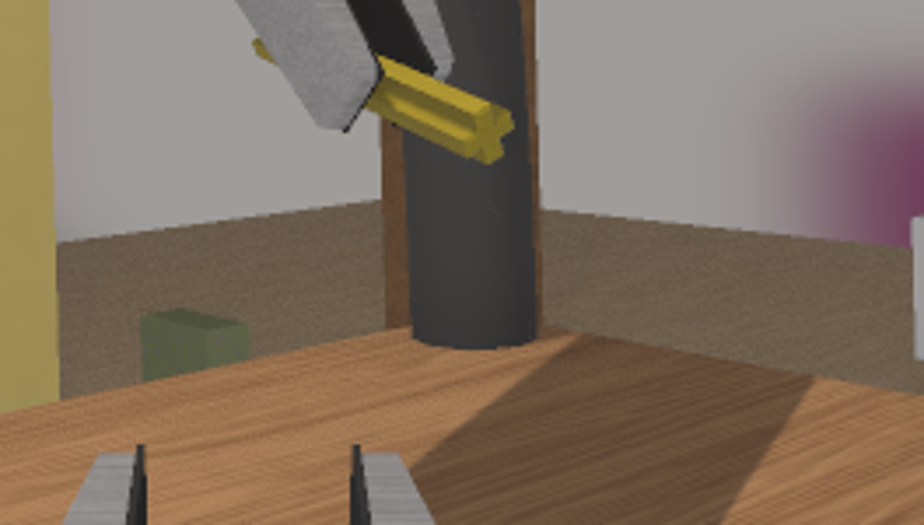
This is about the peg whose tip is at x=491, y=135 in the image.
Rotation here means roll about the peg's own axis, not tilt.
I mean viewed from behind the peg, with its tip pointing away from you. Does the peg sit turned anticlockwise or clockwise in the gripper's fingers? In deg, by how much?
25° clockwise
